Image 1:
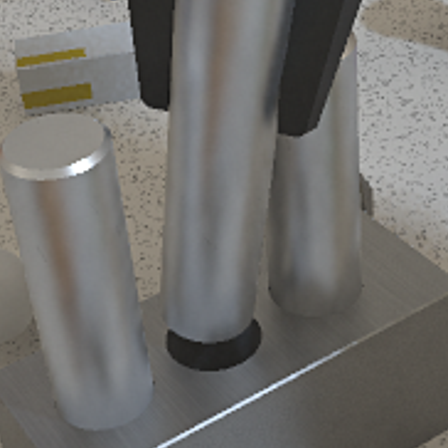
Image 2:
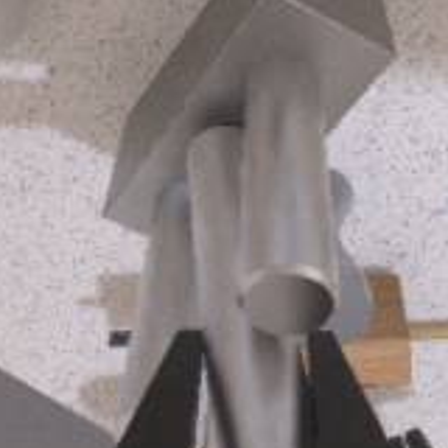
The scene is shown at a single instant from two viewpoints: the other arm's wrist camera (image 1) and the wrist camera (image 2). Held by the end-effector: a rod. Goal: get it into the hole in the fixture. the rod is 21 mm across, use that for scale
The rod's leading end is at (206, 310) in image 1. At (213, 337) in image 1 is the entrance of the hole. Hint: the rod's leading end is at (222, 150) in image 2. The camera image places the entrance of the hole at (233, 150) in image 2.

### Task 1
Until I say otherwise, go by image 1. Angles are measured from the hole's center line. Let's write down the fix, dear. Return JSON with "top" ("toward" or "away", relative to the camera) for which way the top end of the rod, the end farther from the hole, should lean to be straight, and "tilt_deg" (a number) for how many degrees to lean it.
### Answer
{"top": "away", "tilt_deg": 6}
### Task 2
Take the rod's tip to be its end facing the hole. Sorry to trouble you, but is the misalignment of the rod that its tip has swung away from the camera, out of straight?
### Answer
Yes
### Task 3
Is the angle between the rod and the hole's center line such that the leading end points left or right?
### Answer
left
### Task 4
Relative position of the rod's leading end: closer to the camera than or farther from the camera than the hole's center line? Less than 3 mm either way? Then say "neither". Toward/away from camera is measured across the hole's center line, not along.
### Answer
farther
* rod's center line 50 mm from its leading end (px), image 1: (222, 131)
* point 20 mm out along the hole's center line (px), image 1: (205, 266)
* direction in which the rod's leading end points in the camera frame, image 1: [-0.05, 0.72, 0.69]
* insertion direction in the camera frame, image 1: [0.10, 0.78, 0.61]
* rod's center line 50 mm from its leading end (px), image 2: (247, 320)
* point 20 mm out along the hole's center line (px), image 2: (230, 207)
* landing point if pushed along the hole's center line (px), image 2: (222, 140)
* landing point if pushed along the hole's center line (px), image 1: (207, 322)
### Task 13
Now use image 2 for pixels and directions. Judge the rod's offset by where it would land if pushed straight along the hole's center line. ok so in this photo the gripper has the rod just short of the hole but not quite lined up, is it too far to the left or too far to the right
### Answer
too far to the left
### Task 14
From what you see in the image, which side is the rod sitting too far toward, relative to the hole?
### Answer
The left
